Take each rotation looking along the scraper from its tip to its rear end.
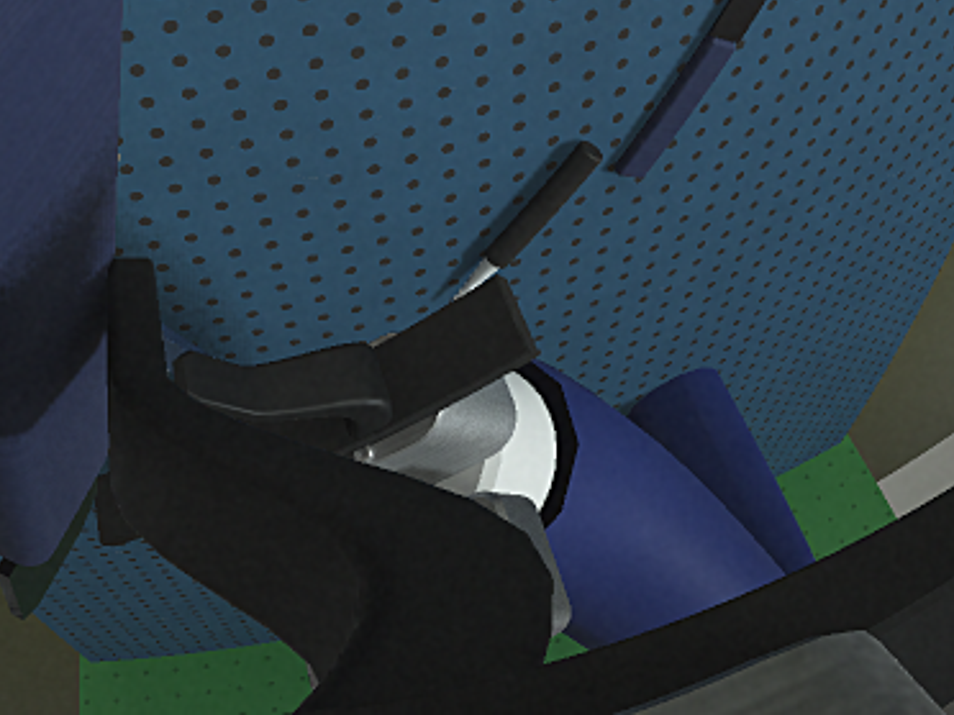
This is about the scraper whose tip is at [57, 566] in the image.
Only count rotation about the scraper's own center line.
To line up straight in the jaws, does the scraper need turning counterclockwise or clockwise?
Clockwise
